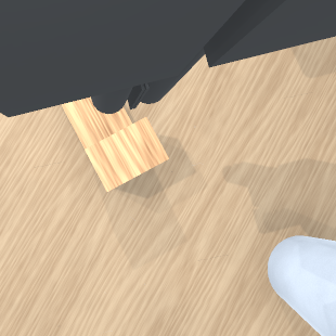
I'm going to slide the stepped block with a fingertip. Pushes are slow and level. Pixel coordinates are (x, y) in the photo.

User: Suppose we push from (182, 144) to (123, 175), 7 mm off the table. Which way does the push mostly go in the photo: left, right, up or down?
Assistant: left

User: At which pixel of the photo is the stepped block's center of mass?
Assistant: (115, 145)

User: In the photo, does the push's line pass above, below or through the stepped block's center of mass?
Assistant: Below it

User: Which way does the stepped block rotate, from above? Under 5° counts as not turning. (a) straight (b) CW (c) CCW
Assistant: b
